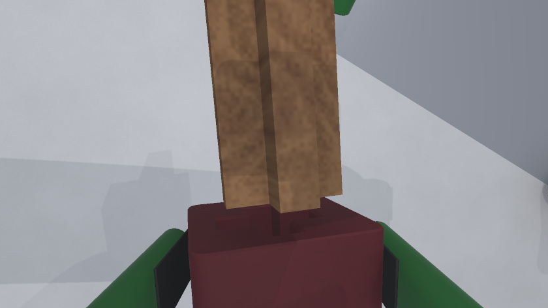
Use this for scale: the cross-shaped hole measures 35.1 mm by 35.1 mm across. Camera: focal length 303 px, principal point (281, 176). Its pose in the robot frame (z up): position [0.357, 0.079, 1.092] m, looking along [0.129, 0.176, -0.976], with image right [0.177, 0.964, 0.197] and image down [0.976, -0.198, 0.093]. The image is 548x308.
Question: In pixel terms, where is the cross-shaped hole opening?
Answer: (268, 217)

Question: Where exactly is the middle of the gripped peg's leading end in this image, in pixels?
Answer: (282, 198)

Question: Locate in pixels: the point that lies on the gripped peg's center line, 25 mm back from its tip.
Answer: (276, 112)

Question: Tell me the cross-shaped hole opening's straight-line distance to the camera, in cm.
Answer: 10.7 cm

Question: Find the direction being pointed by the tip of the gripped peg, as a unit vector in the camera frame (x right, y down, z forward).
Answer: [0.07, 0.99, 0.13]

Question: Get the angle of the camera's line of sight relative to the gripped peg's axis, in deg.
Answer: 79

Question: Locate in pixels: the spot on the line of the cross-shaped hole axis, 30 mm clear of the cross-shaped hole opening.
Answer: (265, 130)

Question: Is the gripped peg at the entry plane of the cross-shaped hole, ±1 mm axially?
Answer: no

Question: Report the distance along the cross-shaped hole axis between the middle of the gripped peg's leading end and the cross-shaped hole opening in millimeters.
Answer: 10.3 mm

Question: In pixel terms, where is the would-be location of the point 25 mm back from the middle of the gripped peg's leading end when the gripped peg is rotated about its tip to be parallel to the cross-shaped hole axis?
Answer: (280, 111)

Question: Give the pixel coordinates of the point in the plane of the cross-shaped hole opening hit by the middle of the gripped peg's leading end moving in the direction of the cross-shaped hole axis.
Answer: (283, 231)

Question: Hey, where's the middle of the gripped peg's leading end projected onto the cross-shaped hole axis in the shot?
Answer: (267, 188)

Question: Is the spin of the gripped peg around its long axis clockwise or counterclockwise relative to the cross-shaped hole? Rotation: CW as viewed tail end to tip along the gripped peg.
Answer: clockwise

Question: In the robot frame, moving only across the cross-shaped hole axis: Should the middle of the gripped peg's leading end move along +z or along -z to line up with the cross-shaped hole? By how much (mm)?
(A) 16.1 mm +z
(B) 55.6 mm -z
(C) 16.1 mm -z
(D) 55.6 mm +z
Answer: C

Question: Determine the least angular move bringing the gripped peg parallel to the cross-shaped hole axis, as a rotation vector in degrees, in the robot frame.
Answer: [0, 2, -2]

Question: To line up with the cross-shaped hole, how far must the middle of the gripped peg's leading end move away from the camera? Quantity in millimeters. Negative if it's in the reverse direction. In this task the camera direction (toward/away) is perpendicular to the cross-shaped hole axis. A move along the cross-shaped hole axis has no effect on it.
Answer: 15.5

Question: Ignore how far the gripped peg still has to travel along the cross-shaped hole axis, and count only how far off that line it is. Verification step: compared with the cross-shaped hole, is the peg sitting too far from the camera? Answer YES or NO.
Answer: NO

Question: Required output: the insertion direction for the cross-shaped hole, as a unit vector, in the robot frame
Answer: [0.99, -0.14, -0.06]

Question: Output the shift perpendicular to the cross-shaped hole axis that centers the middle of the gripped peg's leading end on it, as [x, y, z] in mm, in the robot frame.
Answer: [-1.2, -1.8, -16.1]

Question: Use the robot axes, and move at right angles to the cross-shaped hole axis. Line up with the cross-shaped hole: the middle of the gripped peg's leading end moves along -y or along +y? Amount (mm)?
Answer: 1.8 mm -y

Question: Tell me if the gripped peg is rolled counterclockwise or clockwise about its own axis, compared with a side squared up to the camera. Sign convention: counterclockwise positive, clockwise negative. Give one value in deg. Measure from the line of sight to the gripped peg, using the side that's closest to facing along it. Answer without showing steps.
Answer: 14

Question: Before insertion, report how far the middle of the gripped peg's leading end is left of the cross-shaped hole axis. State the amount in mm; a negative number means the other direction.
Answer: -4.6

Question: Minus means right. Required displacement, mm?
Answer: 4.6 mm

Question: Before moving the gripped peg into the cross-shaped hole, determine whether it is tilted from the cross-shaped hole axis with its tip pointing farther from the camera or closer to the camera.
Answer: closer

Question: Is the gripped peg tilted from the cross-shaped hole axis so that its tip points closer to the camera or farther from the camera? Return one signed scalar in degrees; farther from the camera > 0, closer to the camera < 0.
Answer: -2
